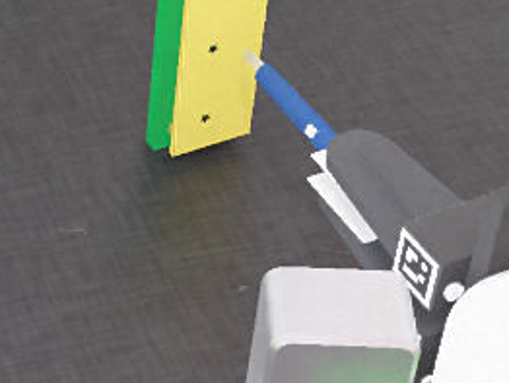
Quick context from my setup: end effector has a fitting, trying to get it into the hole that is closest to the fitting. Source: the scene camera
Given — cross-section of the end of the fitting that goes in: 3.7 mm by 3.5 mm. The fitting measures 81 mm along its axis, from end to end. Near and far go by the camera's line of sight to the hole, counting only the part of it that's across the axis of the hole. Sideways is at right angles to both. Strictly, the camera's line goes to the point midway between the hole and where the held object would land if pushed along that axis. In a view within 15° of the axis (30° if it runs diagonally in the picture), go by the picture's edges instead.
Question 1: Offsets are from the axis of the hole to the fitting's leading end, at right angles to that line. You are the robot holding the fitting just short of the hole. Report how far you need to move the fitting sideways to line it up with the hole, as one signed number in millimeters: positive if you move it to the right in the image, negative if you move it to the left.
-6.2 mm
